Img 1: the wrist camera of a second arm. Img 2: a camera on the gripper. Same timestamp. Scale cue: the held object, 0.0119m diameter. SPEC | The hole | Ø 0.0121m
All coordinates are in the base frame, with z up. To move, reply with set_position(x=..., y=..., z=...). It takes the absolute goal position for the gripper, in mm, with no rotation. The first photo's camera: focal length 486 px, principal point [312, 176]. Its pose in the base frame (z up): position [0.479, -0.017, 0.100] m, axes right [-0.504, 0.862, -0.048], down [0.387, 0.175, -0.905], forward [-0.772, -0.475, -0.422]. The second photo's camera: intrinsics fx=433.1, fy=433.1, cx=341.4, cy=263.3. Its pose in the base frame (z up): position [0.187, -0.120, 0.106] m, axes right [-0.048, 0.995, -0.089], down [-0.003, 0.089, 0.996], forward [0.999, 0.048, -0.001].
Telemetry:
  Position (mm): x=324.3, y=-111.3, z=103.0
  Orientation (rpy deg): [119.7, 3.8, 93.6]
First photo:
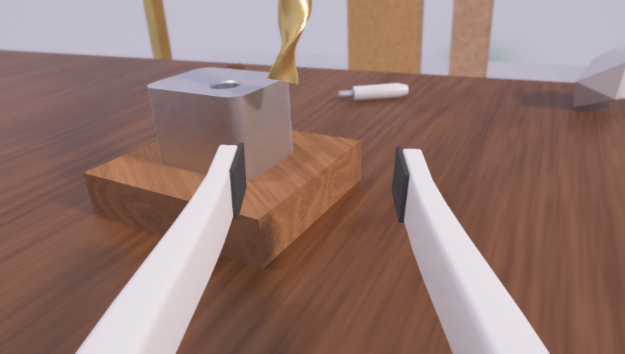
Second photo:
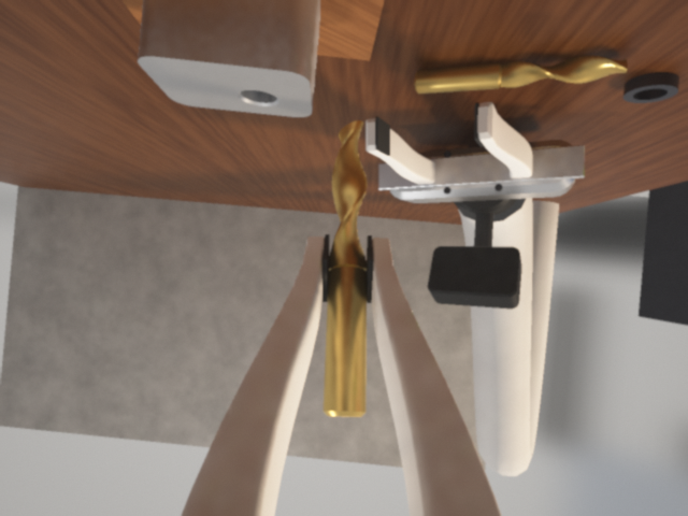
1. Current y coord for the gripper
-111.3

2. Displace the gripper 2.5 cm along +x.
set_position(x=349.3, y=-111.3, z=103.0)
